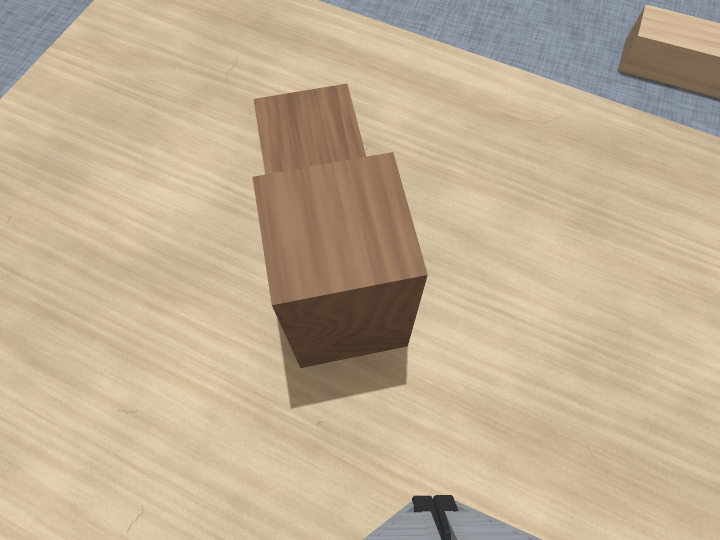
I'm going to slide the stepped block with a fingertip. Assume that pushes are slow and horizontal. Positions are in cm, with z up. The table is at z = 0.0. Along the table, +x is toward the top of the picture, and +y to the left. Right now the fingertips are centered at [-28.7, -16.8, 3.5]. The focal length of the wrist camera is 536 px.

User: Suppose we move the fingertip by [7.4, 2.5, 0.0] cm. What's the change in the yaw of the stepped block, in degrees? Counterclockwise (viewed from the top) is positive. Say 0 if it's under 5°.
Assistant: 0

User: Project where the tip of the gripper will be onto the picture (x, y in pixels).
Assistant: [350, 278]
